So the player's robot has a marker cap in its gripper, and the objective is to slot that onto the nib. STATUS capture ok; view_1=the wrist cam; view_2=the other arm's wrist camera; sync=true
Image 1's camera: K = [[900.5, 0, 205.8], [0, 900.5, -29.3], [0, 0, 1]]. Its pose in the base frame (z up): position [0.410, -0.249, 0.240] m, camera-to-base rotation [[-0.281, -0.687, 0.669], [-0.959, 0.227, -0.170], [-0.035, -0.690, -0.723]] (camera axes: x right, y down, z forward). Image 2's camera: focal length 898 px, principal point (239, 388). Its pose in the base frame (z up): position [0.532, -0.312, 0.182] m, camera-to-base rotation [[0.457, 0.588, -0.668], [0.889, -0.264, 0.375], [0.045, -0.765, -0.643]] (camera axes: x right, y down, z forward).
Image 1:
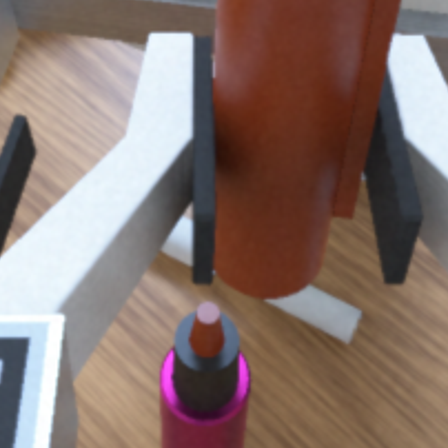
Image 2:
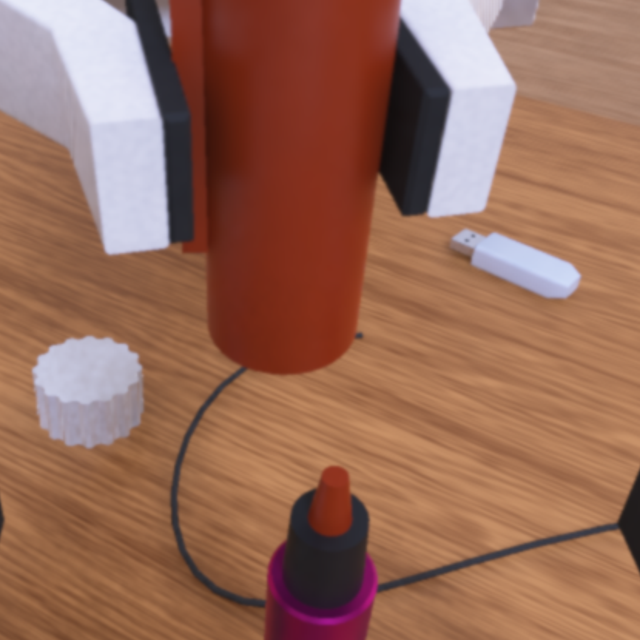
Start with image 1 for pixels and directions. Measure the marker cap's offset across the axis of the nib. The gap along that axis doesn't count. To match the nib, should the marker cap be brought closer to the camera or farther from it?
Farther
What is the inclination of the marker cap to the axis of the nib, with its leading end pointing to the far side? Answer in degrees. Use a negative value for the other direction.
-1
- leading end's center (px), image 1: (265, 245)
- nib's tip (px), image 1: (208, 312)
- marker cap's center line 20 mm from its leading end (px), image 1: (276, 153)
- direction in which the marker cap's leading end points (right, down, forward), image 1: [-0.03, 0.76, 0.64]
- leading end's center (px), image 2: (281, 323)
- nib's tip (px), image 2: (335, 476)
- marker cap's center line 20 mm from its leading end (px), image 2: (290, 164)
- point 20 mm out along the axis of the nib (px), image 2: (350, 362)
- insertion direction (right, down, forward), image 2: [-0.01, 0.70, 0.71]
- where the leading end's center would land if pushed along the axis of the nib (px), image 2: (274, 465)
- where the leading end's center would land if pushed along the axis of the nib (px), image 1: (255, 331)
